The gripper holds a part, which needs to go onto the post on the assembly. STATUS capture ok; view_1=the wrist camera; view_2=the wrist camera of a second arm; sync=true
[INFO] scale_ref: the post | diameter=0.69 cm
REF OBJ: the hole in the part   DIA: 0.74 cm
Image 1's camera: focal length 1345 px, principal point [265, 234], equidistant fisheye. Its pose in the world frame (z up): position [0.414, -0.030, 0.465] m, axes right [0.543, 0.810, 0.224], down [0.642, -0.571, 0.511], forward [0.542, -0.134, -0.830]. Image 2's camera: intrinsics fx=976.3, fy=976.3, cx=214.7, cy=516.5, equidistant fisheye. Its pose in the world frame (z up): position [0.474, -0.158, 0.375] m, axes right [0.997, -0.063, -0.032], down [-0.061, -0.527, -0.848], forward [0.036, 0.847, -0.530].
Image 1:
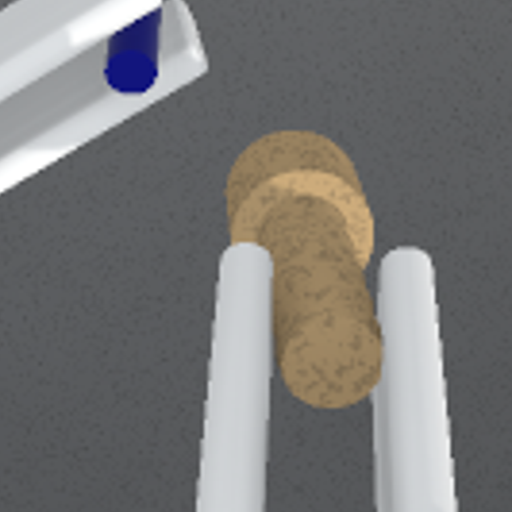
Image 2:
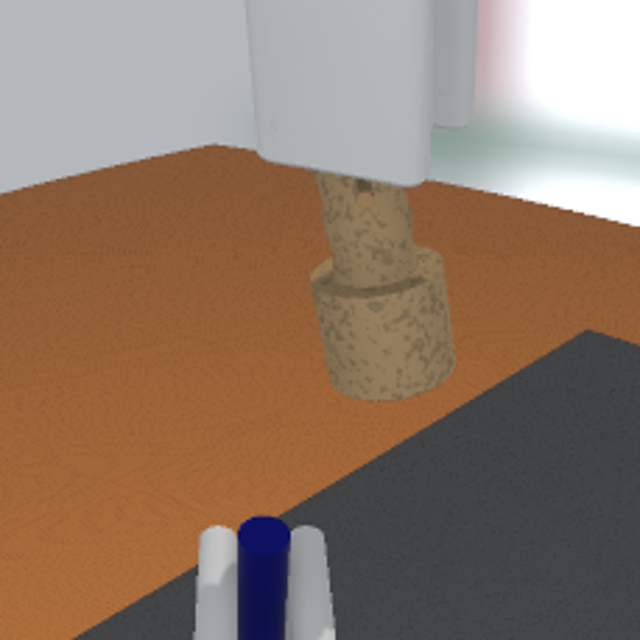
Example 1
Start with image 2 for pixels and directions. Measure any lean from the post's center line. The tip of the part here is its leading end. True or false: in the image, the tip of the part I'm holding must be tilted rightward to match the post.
False

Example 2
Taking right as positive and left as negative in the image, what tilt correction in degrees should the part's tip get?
-13°

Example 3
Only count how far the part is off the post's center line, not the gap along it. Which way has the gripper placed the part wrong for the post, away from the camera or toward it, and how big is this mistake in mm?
Away from the camera, 16 mm.

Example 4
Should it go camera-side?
Yes.

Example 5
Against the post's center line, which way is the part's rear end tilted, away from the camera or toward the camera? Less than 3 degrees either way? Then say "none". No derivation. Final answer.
Away
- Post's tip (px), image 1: [130, 73]
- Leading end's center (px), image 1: [292, 191]
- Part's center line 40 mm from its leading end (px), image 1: [329, 346]
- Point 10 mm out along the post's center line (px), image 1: [126, 116]
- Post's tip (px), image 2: [264, 534]
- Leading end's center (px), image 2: [392, 369]
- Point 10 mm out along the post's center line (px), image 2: [265, 477]
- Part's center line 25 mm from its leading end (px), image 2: [361, 184]
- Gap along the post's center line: 0.016 m
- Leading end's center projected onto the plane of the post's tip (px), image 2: [380, 460]
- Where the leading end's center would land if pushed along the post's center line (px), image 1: [286, 120]
